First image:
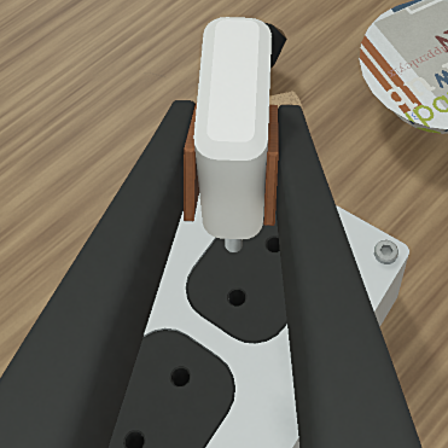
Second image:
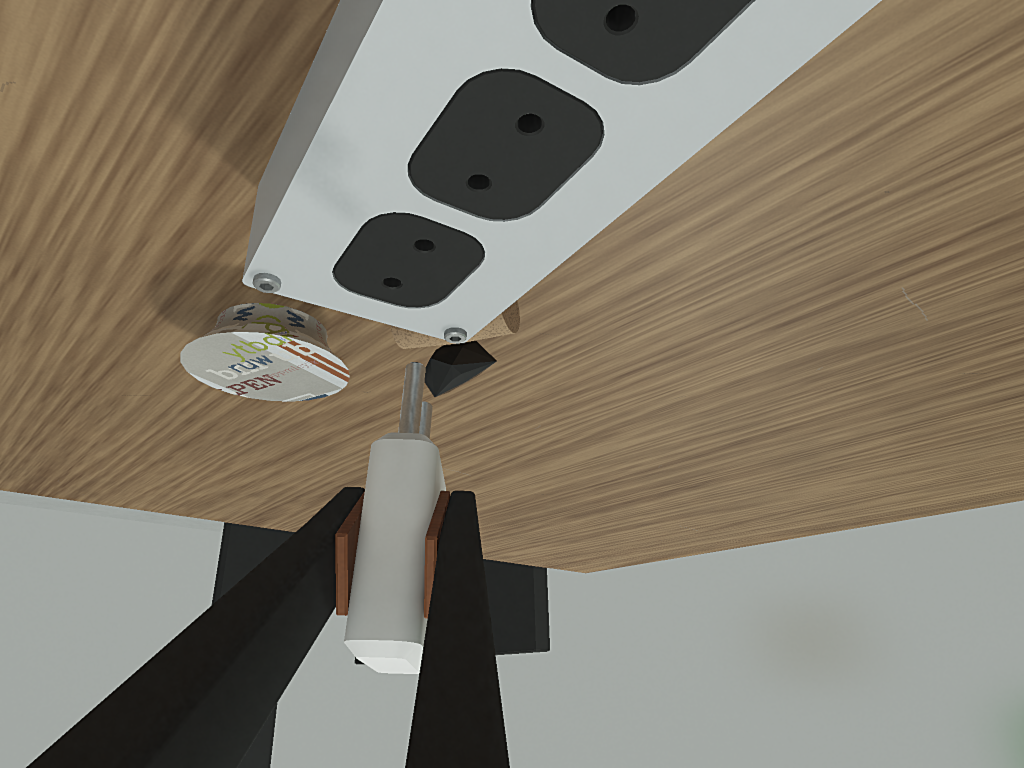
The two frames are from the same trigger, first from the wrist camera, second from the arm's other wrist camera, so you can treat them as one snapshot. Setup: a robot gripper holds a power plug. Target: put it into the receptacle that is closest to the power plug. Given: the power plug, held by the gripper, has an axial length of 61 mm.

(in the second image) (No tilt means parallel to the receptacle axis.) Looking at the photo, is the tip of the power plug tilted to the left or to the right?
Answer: To the right.
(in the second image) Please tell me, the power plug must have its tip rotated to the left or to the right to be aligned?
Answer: To the left.
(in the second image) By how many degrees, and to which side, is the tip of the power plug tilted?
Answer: 3° to the right
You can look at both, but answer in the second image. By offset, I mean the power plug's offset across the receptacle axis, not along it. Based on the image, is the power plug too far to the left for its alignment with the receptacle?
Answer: No
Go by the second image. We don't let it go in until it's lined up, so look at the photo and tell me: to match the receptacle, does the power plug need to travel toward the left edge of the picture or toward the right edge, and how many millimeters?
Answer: Toward the left edge, 4.3 mm
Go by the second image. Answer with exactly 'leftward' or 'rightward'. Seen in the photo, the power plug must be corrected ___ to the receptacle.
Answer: leftward
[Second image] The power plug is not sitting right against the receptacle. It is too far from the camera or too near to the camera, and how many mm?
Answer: Too far from the camera, by 1.3 mm.
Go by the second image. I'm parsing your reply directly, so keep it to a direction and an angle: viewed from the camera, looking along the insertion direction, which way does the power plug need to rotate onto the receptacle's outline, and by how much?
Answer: clockwise 32°
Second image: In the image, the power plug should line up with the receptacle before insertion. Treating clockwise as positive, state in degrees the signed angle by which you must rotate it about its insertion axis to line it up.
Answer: +32°
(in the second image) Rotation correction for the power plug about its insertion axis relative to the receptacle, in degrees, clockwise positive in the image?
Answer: +32
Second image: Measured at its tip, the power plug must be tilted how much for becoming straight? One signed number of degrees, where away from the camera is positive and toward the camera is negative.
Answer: -4°
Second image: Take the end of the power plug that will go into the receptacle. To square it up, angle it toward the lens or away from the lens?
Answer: Toward the lens
